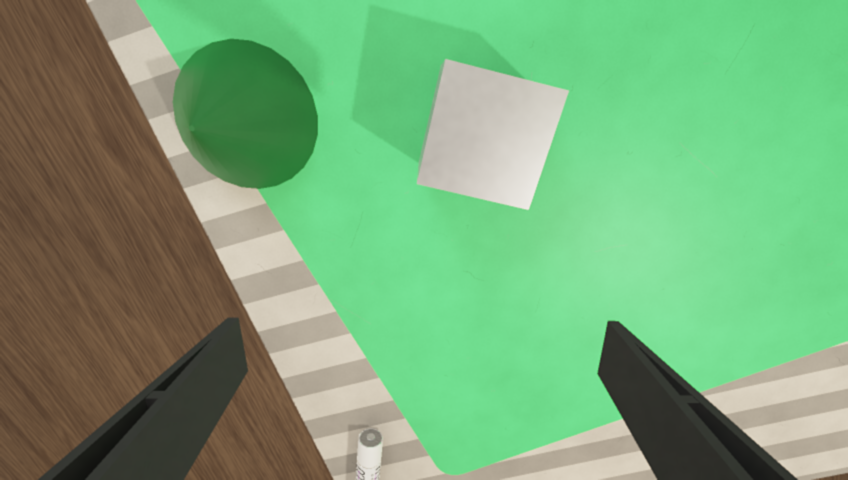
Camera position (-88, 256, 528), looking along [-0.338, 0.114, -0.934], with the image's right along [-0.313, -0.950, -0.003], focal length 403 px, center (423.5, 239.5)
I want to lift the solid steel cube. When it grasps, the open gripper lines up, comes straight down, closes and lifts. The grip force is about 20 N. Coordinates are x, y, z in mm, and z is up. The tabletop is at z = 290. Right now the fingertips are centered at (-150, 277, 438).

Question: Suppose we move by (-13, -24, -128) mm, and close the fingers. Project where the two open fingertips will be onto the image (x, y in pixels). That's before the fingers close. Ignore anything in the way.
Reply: (386, 216) and (555, 218)

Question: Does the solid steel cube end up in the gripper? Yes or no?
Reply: No

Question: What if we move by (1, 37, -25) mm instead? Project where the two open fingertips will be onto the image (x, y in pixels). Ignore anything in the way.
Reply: (172, 327) and (460, 329)

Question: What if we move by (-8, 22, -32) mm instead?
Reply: (237, 323) and (507, 326)

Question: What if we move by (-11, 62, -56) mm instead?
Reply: (178, 324) and (405, 326)

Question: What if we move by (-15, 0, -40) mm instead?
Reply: (306, 312) and (564, 314)

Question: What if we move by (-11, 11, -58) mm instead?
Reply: (290, 289) and (522, 291)

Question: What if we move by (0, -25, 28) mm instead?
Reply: (297, 399) and (790, 403)

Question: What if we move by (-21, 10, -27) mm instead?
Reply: (277, 354) and (550, 356)
